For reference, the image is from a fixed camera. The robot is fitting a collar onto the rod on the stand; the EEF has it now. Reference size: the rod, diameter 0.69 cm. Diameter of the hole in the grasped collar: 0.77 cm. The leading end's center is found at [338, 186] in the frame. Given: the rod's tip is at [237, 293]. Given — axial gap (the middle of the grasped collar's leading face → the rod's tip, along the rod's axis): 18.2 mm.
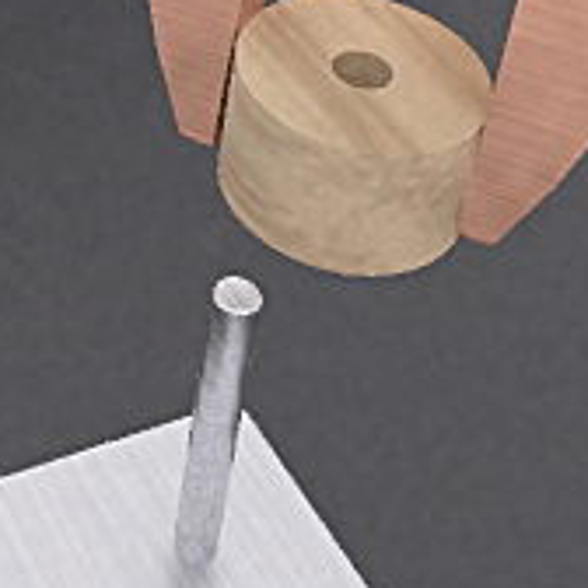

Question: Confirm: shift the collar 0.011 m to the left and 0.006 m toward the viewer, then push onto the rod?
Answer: Yes. It's already straight, so go ahead.
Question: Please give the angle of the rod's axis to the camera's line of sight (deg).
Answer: 44
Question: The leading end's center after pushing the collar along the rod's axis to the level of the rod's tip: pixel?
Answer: [319, 284]
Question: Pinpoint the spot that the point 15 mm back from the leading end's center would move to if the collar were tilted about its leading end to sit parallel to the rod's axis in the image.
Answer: [356, 101]
